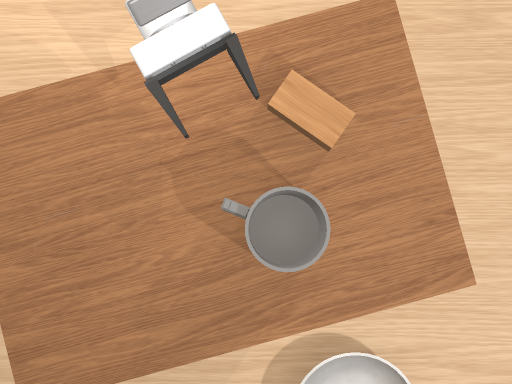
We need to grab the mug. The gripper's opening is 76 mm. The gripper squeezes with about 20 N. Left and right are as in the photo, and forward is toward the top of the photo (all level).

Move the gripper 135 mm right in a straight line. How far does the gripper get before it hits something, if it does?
All the way
